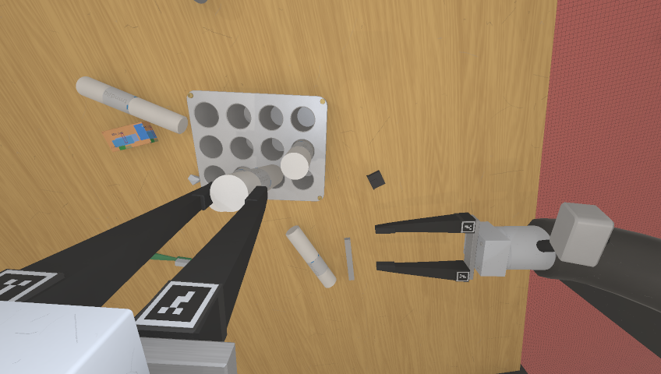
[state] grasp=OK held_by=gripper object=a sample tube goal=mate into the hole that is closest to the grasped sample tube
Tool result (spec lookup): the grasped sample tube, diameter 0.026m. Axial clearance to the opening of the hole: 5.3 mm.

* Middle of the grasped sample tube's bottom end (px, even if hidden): [272, 174]
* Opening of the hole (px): [273, 178]
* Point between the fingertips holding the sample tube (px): [239, 190]
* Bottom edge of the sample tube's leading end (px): [273, 184]
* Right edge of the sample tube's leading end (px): [282, 174]
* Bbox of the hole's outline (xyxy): [262, 168, 284, 188]
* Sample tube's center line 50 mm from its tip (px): [261, 179]
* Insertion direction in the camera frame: [-0.01, -0.35, 0.94]
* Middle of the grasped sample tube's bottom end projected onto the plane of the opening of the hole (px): [273, 173]
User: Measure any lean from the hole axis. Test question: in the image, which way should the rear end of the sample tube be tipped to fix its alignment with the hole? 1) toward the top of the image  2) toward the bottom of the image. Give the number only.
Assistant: 2
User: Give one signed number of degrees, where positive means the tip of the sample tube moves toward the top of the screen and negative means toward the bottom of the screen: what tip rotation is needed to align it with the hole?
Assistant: 12
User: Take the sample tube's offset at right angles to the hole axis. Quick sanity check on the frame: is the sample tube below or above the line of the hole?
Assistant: Above
